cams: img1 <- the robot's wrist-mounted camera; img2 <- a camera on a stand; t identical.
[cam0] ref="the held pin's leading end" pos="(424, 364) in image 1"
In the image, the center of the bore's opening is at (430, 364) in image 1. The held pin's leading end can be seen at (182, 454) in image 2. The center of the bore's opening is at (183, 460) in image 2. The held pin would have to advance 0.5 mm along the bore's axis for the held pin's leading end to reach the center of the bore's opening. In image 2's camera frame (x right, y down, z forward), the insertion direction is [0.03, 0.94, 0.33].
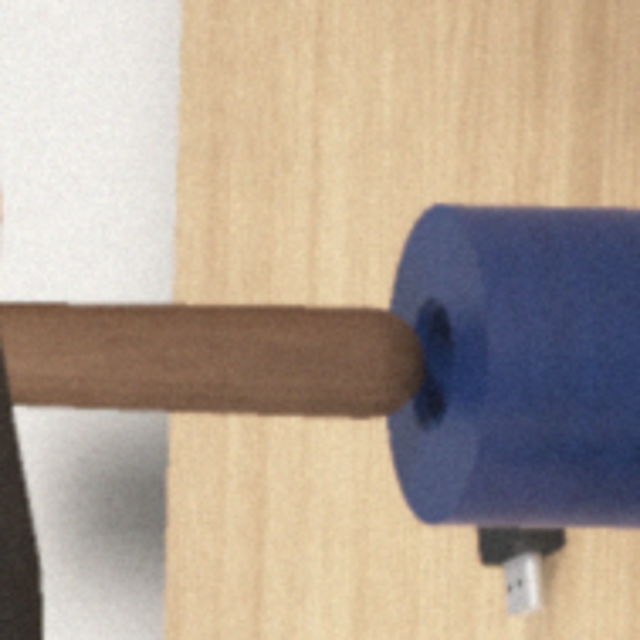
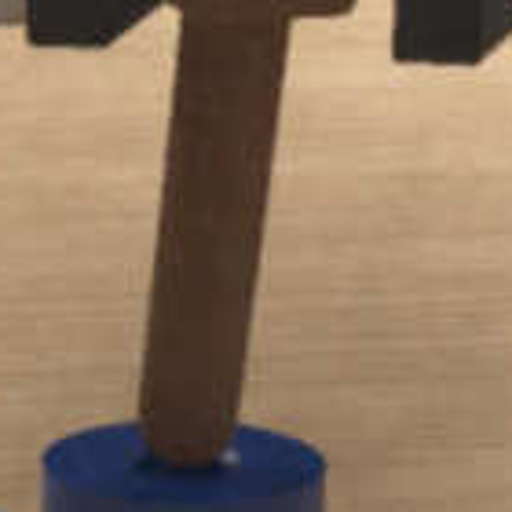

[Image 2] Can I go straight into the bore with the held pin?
No. Tilt the held pin's rear end 4° left and 21° farther from the camera, pivoting on its tip. Then push it straight in.
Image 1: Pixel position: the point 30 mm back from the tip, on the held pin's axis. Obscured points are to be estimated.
(23, 354)
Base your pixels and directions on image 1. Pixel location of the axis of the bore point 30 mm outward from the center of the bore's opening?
(14, 356)
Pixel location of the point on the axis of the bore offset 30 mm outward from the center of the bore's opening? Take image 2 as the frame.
(193, 99)
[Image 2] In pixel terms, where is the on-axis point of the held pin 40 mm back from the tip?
(234, 35)
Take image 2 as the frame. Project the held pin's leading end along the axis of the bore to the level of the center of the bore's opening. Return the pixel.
(182, 460)
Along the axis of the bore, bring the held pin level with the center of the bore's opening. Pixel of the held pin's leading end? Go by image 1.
(430, 364)
